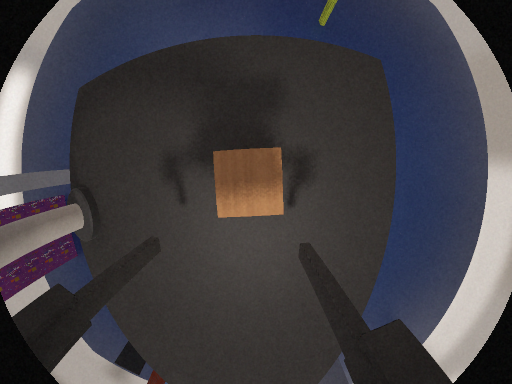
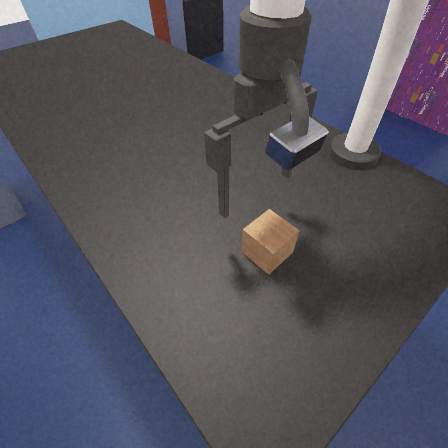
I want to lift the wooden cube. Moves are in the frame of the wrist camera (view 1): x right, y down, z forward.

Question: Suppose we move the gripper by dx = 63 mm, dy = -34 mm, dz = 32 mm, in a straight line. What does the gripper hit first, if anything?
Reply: The wooden cube

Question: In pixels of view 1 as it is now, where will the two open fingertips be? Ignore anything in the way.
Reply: (242, 199) and (352, 200)

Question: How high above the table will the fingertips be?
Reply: 36 mm
